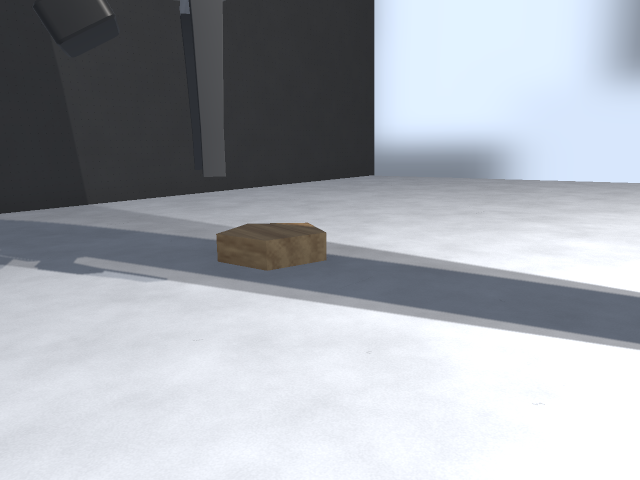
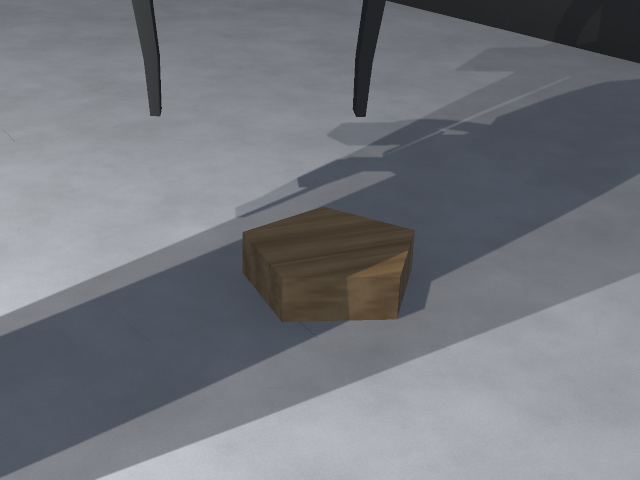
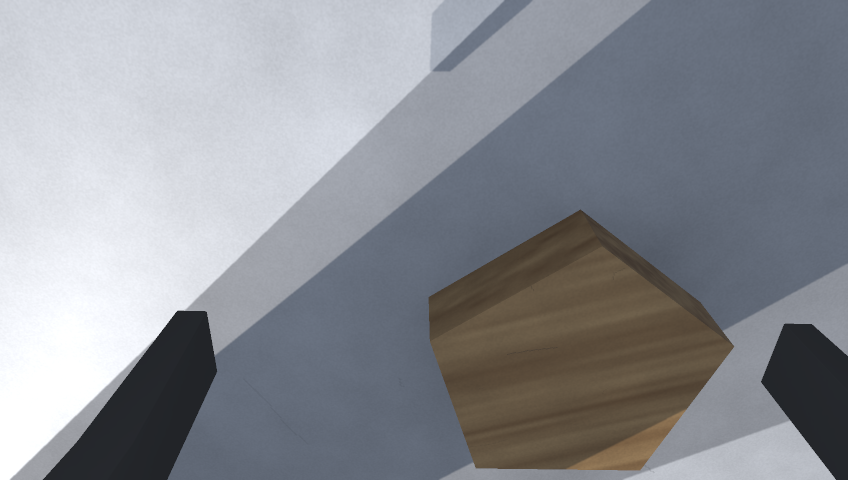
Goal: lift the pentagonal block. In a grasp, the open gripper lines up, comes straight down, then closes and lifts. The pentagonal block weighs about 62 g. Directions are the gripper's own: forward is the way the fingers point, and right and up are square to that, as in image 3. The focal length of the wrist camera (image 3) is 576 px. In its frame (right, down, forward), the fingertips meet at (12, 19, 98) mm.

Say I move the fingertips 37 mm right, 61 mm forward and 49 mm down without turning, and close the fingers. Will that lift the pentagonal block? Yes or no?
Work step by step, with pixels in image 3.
Open fingertips: (422, 347) and (733, 353)
Their height above the table: 9 mm
Way in: clear.
The fingers overlap it by 13 mm from their tips.
Width at the pads: 80 mm
Once gripped, the pads press on it about 20° from head-on.
Weight: about 62 g
Center of mass: (566, 357), 1 mm horizontally from the middle of where it's gripped
The pads can hold that.
Answer: Yes
